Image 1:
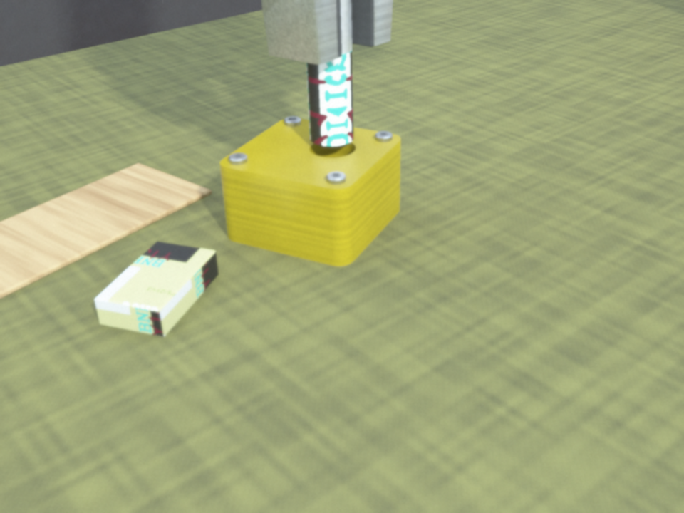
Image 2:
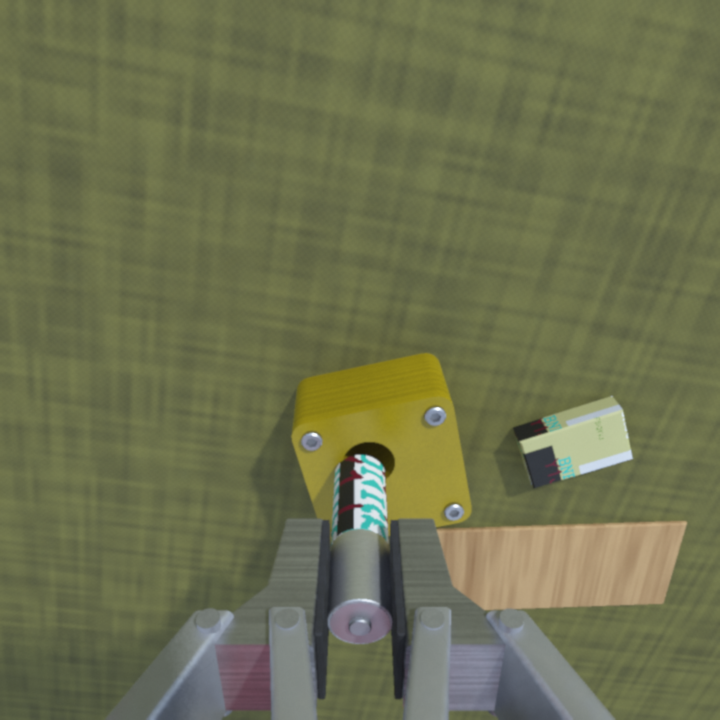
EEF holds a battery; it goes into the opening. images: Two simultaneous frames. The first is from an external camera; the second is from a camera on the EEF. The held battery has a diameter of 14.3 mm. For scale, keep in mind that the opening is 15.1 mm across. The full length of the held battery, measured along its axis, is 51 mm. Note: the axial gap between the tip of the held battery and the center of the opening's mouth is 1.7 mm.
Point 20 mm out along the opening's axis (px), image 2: [372, 510]
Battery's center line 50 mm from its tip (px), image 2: [360, 623]

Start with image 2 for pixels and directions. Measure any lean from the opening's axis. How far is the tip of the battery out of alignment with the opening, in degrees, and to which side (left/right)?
2.0 degrees, right
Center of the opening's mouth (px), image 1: [332, 148]

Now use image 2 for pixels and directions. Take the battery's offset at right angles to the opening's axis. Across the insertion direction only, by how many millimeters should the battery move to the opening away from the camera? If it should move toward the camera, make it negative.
-2 mm
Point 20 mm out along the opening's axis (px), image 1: [330, 88]
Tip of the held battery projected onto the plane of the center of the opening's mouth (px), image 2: [359, 470]
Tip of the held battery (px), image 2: [360, 474]
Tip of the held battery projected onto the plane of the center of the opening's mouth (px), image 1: [332, 144]
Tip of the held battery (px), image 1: [331, 139]

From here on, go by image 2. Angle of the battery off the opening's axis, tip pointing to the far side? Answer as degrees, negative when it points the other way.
-1.7

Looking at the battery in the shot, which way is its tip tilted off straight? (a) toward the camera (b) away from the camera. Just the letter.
a
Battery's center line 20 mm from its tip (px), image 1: [329, 78]
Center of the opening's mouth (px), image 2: [368, 463]
